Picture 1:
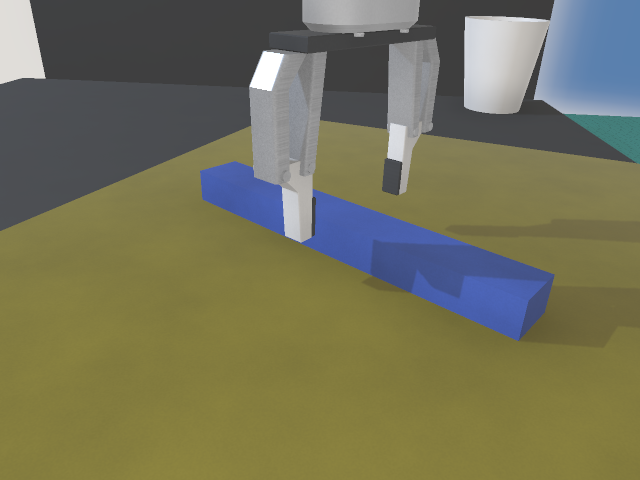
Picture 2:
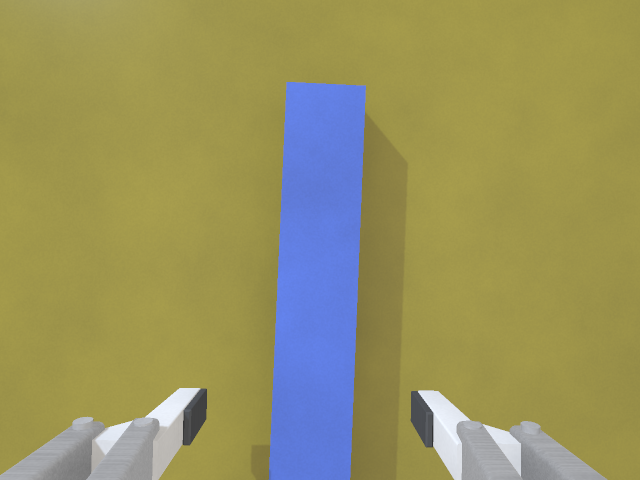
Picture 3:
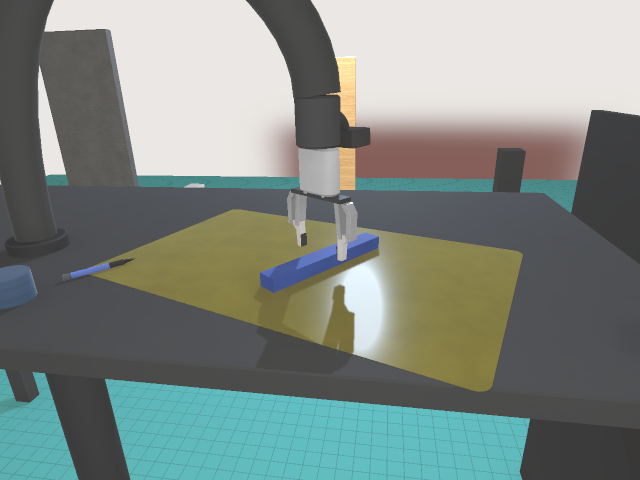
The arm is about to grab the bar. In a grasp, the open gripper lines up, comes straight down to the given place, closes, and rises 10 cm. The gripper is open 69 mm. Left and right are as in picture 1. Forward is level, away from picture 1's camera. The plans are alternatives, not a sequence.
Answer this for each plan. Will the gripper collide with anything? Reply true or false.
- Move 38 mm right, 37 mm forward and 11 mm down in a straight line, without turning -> true
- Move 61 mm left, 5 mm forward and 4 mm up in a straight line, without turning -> false
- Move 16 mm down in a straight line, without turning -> false
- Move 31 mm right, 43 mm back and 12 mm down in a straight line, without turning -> false
